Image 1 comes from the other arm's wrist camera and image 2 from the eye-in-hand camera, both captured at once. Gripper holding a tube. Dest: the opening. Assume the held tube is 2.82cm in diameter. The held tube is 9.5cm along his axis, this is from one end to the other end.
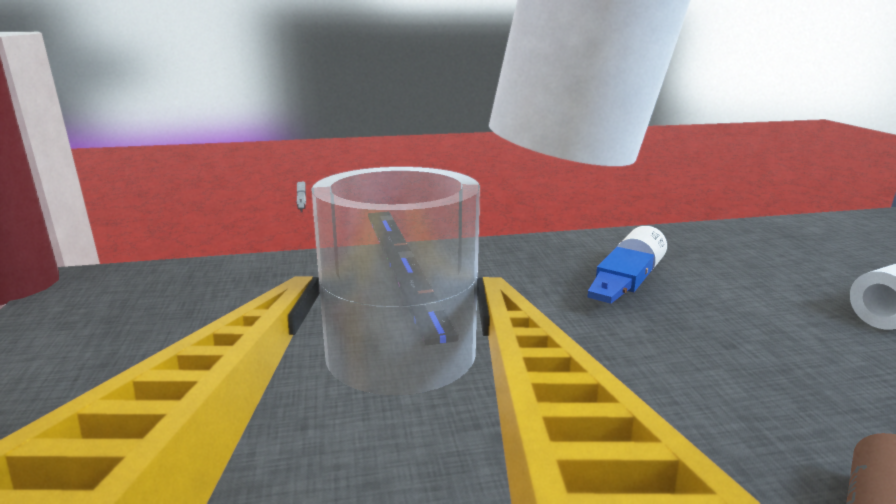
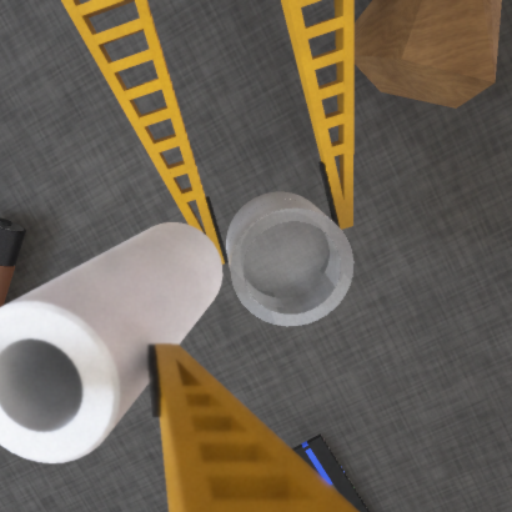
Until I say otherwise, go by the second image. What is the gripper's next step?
Tilt the tube's tail end 12 degrees to the right, pivoting on its tip. Move the tube 34.7 mm to the right and 1.2 mm toward the bottom of the picture. Then push it straight in.
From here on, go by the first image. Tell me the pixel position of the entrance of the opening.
[396, 185]
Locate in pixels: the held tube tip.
[561, 140]
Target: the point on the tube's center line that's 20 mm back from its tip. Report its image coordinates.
[592, 29]
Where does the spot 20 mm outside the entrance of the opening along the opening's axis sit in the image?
[394, 90]
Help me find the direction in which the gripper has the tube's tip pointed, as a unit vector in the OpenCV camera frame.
[-0.19, 0.89, 0.42]
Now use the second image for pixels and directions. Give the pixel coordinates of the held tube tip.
[173, 271]
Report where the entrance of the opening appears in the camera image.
[291, 268]
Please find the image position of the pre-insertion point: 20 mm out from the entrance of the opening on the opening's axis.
[300, 284]
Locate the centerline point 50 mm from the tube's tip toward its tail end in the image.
[120, 315]
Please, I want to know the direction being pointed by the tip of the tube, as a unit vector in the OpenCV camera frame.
[0.29, -0.25, 0.92]
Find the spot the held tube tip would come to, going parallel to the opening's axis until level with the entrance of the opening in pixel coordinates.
[175, 262]
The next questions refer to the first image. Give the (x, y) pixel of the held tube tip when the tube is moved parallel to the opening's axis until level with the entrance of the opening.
[556, 201]
